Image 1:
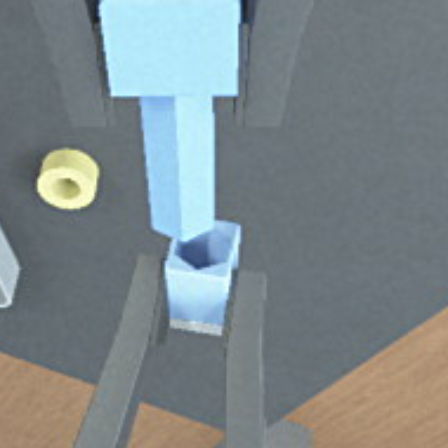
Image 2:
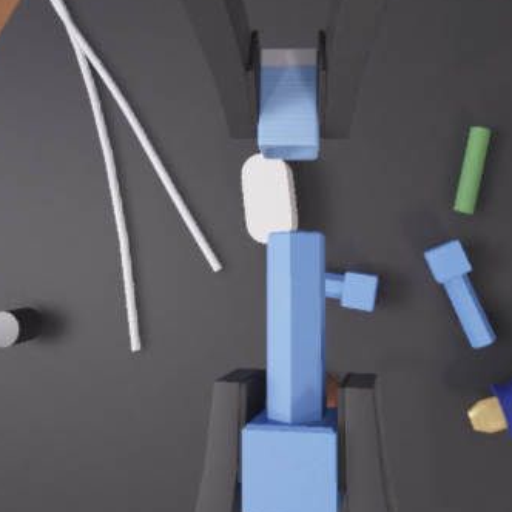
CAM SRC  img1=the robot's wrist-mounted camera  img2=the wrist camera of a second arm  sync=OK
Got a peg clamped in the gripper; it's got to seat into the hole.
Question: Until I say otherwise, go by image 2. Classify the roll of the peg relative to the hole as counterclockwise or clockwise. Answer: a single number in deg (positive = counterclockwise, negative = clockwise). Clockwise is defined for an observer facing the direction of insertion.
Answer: +11
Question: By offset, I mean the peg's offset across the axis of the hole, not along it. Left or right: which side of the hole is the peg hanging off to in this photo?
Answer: right
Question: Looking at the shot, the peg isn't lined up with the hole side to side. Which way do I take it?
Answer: Left
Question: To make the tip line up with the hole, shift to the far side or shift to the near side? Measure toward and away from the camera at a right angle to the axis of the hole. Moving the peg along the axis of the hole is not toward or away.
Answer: Far side
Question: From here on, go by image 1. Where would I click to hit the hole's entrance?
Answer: [202, 245]
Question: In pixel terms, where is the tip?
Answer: [183, 216]
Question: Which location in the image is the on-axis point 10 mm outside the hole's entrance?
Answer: [202, 220]
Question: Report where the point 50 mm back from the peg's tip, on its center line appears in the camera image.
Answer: [174, 37]
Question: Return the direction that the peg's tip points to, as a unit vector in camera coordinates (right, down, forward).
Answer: [0.01, 0.64, 0.77]
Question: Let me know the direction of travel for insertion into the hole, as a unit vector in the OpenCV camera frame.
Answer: [0.00, 0.64, 0.77]
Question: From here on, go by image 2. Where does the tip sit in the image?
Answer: [296, 232]
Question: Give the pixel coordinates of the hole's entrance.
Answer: [289, 152]
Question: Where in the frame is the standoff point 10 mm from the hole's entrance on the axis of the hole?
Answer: [289, 187]
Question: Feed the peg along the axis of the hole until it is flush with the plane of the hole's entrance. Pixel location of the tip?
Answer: [296, 143]
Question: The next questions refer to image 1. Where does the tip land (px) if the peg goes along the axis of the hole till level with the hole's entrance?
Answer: [185, 278]
